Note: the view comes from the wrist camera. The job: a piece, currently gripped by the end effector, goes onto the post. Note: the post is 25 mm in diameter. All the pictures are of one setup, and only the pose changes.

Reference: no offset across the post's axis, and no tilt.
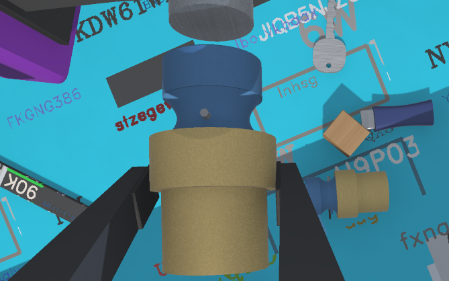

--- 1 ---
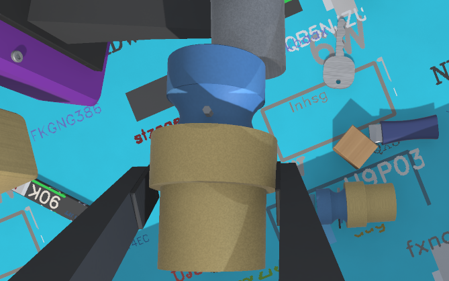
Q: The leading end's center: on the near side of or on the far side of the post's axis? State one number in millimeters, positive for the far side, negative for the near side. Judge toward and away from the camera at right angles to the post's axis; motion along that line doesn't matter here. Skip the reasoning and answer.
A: -13.8
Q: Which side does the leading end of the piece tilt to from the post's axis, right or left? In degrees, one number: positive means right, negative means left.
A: 2
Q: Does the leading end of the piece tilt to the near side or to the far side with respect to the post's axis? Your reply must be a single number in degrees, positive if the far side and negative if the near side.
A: 3
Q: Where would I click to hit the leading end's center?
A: (217, 65)
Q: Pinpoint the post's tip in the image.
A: (249, 69)

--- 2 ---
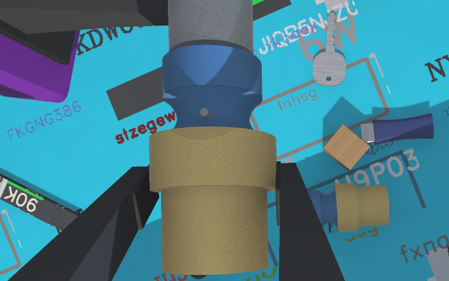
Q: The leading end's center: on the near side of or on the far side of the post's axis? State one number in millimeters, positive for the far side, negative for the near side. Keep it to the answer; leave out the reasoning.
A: -0.1
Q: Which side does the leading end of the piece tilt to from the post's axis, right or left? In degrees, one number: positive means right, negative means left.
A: 0
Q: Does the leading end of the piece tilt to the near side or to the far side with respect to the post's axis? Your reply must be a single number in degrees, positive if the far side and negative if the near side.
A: 0
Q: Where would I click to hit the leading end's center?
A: (212, 63)
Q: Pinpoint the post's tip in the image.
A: (212, 56)

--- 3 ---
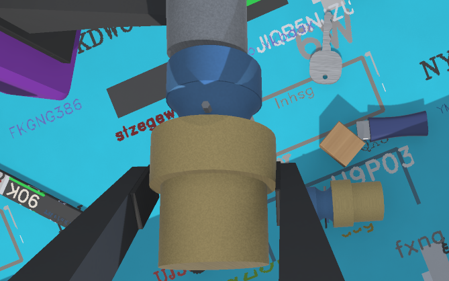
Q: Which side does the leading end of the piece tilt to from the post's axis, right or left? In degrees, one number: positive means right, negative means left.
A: 1
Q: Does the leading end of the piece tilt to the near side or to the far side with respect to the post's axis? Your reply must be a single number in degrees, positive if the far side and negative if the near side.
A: 11
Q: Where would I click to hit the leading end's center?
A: (215, 71)
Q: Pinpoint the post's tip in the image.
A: (208, 56)

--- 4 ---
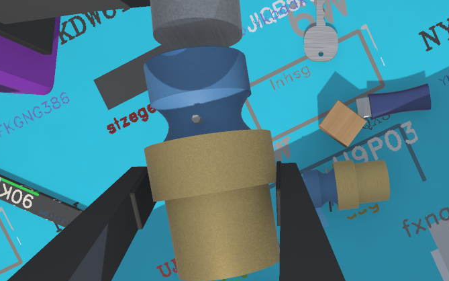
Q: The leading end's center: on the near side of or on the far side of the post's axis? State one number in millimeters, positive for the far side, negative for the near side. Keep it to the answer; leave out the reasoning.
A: 2.5
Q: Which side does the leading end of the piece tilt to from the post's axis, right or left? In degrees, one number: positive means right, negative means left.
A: -5
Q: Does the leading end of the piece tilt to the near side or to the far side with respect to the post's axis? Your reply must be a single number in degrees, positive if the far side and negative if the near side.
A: -2
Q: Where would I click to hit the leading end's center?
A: (195, 62)
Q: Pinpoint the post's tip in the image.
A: (198, 36)

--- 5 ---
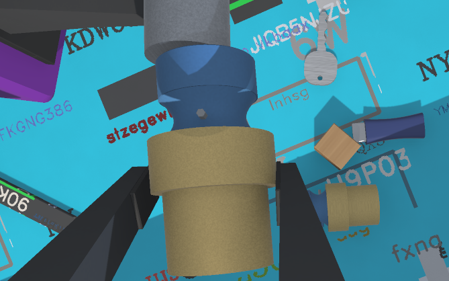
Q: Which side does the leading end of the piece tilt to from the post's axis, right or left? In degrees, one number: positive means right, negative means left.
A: -3
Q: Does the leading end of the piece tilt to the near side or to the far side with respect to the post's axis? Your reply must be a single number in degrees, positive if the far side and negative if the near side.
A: 1
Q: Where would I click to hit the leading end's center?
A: (206, 63)
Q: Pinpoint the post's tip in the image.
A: (188, 57)

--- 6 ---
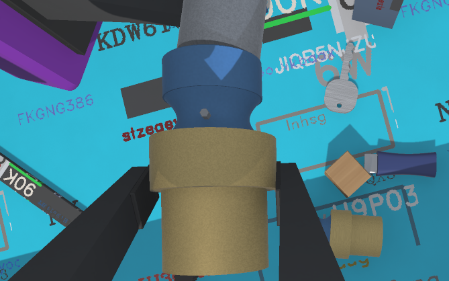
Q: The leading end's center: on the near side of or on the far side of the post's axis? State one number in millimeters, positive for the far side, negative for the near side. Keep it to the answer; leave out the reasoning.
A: -1.8
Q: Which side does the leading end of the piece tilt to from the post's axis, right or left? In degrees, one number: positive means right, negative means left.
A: -8
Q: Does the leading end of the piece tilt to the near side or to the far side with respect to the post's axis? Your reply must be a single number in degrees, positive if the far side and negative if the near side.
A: -2
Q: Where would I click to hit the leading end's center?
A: (212, 63)
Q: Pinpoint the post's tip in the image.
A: (218, 59)

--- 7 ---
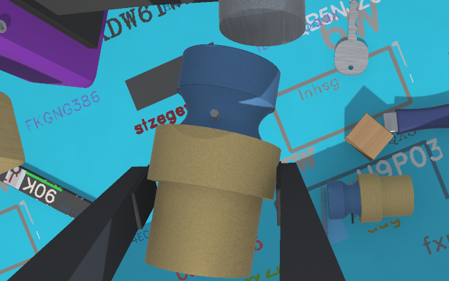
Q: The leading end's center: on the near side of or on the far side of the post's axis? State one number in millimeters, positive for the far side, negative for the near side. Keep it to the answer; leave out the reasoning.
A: 5.1
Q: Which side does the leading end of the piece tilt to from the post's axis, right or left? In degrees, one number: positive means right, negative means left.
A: 10
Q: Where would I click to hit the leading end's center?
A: (232, 65)
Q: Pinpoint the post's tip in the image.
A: (262, 29)
